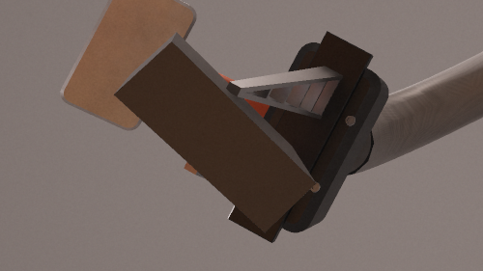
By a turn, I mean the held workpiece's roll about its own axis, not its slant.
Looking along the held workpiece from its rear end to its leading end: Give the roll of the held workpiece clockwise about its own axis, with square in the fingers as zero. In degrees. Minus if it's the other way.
-19
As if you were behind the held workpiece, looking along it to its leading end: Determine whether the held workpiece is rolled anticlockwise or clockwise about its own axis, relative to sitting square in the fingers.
anticlockwise
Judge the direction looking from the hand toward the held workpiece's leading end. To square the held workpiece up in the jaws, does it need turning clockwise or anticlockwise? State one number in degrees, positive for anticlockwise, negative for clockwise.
-19
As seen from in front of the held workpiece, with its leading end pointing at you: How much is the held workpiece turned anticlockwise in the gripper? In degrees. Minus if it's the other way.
-19
